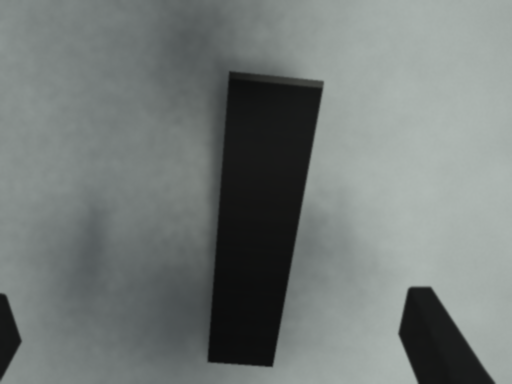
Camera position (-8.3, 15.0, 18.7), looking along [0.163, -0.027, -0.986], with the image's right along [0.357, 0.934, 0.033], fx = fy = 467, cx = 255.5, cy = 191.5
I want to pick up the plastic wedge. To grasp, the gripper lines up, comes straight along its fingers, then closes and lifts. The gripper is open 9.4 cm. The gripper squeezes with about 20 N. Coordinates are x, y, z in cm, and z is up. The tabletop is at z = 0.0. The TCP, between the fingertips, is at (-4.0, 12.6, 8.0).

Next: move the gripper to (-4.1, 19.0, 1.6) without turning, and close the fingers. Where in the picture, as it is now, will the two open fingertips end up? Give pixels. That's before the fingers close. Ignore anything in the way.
(253, 184) and (502, 181)

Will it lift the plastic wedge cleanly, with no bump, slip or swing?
No

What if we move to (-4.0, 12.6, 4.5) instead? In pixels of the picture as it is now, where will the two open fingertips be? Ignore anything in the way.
(68, 270) and (364, 266)

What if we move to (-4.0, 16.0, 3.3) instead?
(174, 225) and (450, 221)

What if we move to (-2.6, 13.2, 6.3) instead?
(85, 329) and (416, 322)
